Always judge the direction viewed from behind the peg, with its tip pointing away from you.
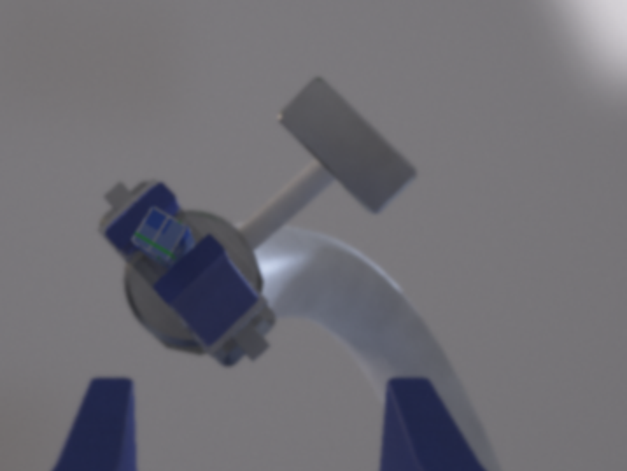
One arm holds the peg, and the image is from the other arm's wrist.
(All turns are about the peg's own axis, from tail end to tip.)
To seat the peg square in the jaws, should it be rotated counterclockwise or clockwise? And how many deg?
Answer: Counterclockwise, 17 degrees
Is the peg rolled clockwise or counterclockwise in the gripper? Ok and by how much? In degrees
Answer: Clockwise, 17 degrees
